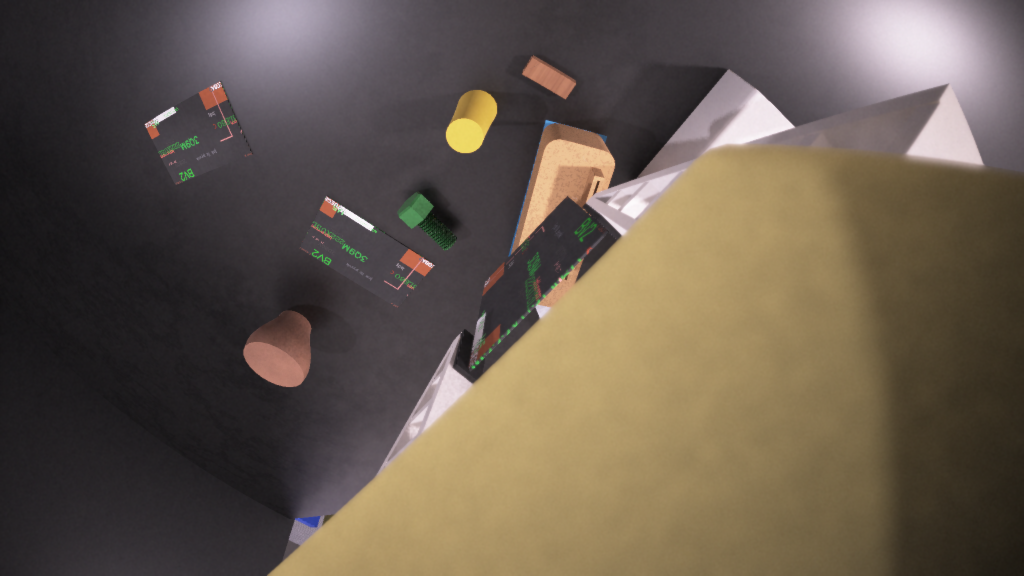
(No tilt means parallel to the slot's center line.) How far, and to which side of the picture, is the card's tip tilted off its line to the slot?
4° to the left

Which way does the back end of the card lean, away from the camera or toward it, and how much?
Toward the camera, 15 degrees.

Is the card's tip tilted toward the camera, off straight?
No.

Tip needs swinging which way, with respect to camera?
Toward the camera.

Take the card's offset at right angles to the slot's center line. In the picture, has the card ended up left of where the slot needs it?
Yes

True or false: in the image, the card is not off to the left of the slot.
False

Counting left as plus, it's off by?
25.8 mm

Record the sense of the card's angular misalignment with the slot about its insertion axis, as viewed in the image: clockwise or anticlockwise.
clockwise

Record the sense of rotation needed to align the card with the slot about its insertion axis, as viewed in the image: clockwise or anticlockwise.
anticlockwise

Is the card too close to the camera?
Yes.

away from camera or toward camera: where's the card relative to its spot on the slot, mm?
toward camera, 5.0 mm

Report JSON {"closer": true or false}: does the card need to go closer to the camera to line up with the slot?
{"closer": false}
